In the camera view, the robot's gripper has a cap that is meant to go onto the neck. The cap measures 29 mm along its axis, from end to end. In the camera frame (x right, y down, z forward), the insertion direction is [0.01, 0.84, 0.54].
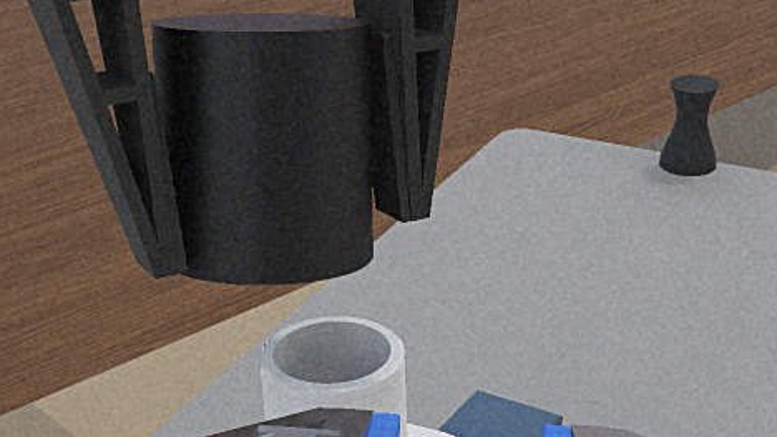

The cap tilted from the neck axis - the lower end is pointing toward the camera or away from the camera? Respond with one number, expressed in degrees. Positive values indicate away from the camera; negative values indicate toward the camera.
-13
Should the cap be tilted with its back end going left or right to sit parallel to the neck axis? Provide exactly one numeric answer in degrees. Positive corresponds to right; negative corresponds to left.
-3
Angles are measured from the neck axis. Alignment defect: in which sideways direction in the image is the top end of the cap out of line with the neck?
Right
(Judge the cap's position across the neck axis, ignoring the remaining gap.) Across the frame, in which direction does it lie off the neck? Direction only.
left
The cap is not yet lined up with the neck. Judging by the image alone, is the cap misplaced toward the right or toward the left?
Toward the left
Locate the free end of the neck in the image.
[332, 351]
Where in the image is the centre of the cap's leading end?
[270, 258]
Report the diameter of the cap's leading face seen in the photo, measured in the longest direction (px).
208
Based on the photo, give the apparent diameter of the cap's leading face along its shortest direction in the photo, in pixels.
50
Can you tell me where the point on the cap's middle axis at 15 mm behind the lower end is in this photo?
[266, 140]
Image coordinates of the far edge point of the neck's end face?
[328, 315]
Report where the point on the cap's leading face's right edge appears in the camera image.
[373, 256]
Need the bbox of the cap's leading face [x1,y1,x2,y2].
[165, 235, 373, 285]
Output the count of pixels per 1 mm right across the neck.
7.5
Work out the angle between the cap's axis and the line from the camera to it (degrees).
76
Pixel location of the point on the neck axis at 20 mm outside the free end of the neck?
[322, 215]
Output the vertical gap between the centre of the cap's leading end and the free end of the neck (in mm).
15.0
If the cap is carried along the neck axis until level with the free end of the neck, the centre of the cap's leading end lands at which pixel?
[279, 359]
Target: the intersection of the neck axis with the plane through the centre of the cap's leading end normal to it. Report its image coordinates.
[325, 251]
